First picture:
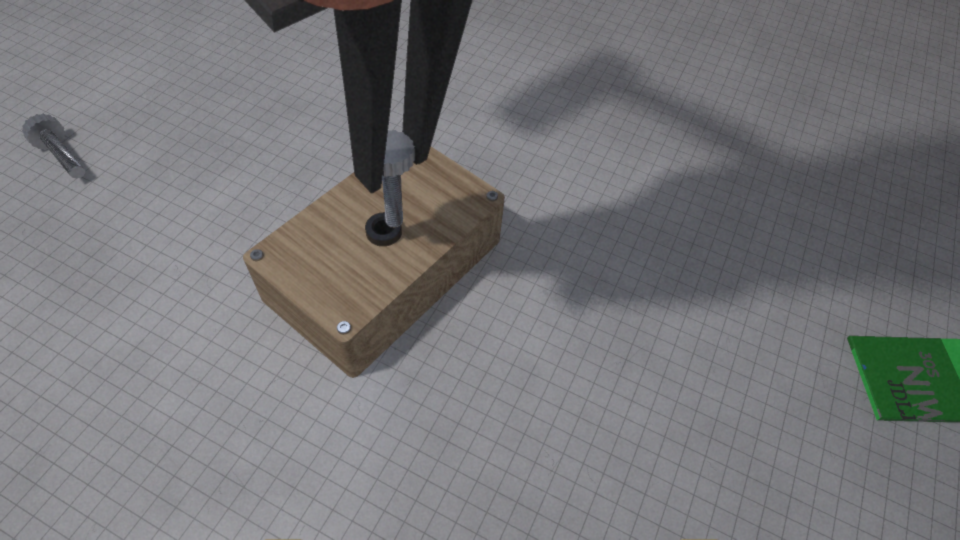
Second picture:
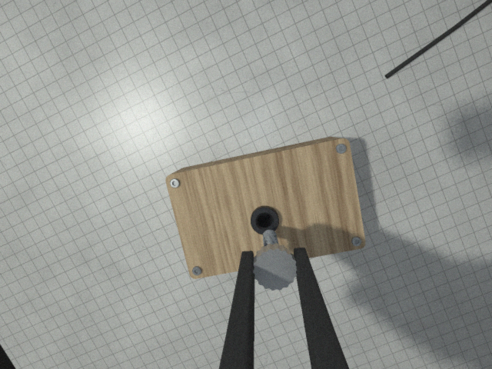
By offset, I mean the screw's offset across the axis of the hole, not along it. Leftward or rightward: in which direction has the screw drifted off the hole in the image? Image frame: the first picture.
Rightward
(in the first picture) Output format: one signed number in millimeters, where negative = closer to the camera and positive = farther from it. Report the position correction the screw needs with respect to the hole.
4
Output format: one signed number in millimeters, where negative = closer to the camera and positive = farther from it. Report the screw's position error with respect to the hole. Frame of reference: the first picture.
-4
